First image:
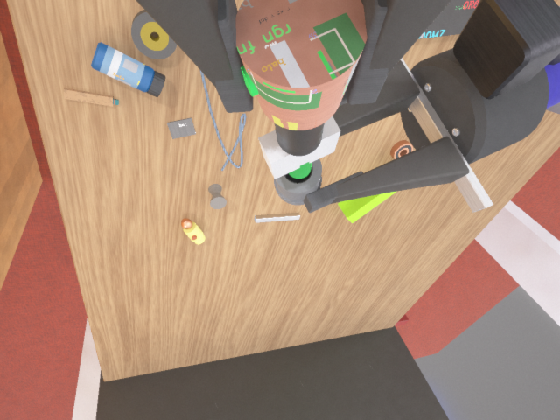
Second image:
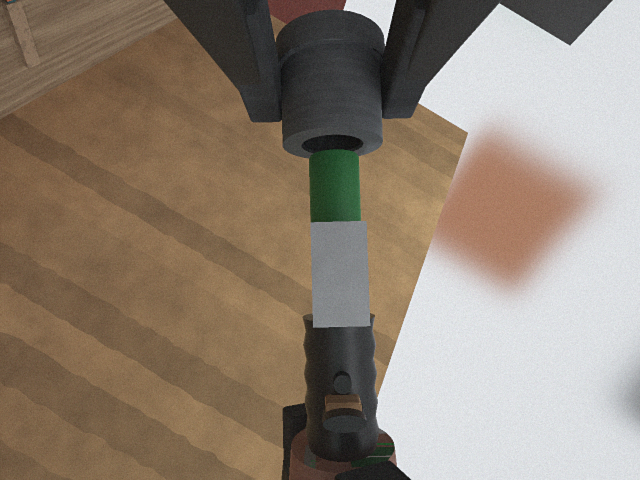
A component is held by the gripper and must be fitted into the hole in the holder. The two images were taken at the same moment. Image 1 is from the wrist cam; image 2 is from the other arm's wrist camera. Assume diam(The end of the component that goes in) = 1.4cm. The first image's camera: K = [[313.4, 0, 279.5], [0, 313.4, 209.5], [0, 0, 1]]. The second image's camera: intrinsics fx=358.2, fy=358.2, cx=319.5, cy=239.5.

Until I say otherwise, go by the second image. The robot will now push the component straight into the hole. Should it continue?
Yes. It's lined up and straight, so push it straight in.
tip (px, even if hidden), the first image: (298, 167)
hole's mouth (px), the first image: (297, 169)
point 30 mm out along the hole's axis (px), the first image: (297, 149)
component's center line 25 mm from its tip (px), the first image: (298, 150)
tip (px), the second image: (333, 156)
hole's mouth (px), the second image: (332, 145)
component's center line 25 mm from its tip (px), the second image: (336, 246)
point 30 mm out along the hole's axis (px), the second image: (335, 252)
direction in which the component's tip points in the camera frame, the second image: [-0.03, -1.00, 0.06]
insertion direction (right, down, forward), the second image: [-0.03, -1.00, 0.06]
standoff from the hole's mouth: 3 mm
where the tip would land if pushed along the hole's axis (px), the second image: (333, 144)
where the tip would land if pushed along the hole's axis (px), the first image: (298, 169)
